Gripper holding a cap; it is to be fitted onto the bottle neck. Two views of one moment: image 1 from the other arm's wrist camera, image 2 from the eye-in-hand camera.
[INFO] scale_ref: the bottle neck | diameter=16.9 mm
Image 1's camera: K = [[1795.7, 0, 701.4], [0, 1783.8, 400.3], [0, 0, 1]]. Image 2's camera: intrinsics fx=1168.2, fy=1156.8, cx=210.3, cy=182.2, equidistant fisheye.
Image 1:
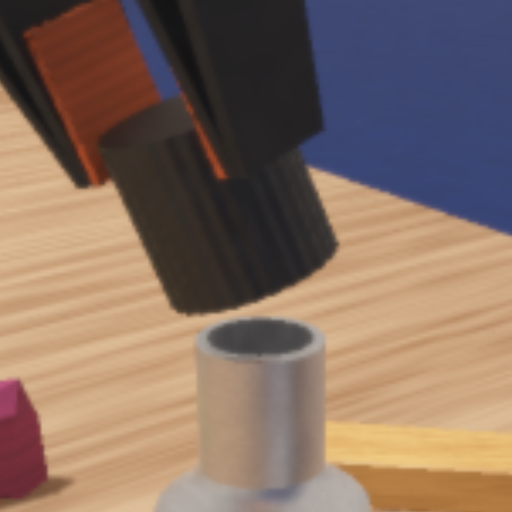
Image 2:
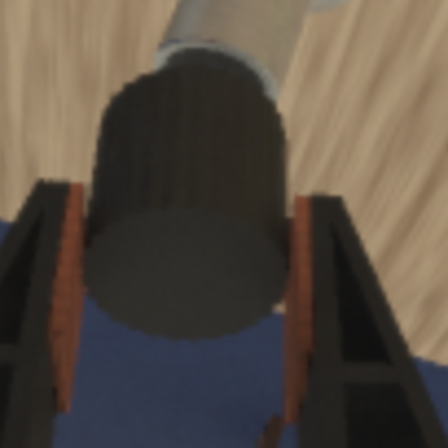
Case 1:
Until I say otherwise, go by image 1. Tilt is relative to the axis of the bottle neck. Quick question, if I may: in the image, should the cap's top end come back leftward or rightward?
It should come back 21° rightward.
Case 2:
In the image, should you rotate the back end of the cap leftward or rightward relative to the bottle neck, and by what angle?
Rightward, 21°
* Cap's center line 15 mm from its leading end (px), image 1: x=209, y=169
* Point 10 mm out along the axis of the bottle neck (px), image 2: x=190, y=145
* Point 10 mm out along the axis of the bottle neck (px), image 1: x=259, y=266
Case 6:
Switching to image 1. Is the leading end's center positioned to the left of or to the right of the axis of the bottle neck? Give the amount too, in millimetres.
1 mm left
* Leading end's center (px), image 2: x=192, y=135
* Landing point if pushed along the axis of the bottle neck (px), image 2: x=214, y=78
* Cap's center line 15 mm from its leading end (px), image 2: x=187, y=225
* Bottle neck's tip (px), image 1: x=260, y=337
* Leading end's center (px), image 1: x=255, y=274
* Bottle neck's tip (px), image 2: x=214, y=82
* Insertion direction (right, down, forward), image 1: [-0.08, 0.92, 0.39]
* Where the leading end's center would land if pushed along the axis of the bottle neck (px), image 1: x=256, y=338
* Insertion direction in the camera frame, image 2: [0.30, -0.82, 0.49]
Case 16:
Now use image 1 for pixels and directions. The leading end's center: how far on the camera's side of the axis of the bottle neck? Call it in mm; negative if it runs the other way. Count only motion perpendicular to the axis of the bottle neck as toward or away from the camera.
1
